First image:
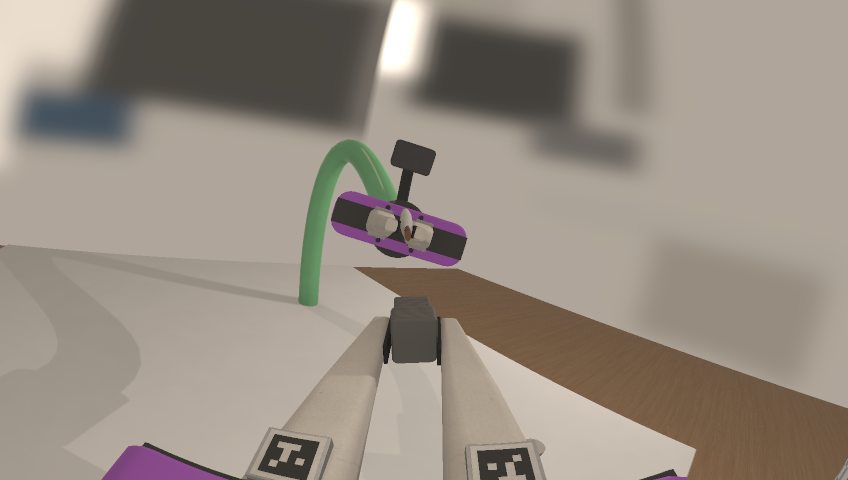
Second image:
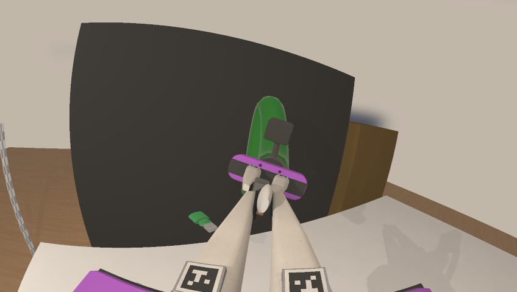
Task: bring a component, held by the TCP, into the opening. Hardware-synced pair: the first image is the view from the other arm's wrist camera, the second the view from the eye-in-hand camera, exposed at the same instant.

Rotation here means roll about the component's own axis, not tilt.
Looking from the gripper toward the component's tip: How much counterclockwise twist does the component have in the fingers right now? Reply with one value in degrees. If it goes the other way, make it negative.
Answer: -20
